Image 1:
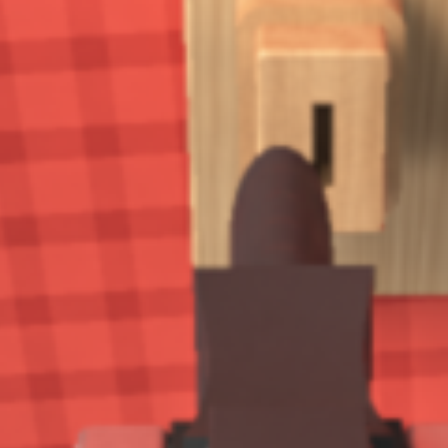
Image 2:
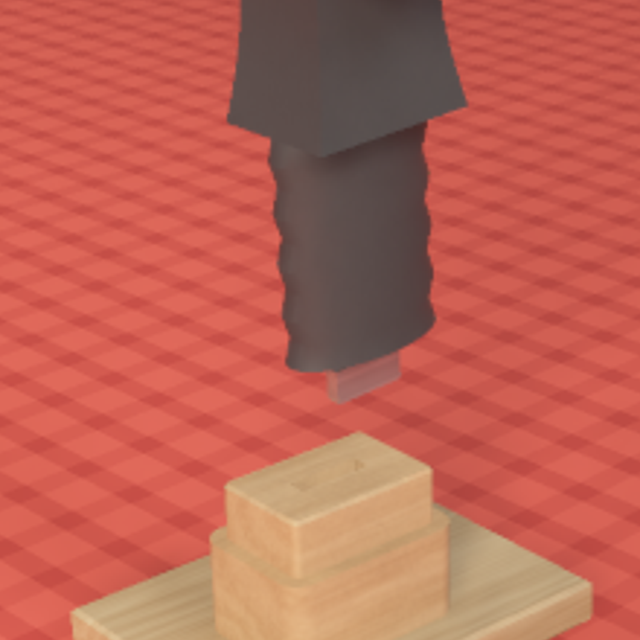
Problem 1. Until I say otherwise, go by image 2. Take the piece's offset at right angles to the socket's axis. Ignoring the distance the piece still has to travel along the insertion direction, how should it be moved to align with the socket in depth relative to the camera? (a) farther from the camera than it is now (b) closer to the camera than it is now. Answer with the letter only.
a
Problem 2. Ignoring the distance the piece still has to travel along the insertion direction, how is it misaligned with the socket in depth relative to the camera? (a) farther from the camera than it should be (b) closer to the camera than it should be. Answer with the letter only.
b
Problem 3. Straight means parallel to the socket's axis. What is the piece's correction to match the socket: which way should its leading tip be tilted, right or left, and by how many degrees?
Left, 2 degrees
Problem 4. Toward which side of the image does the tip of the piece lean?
Right
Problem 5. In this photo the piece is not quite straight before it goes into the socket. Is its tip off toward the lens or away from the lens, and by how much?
Away from the lens, 2°
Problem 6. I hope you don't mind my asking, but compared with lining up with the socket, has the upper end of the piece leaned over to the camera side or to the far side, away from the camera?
Camera side
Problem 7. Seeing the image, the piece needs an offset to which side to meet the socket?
The left
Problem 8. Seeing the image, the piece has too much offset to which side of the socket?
The right
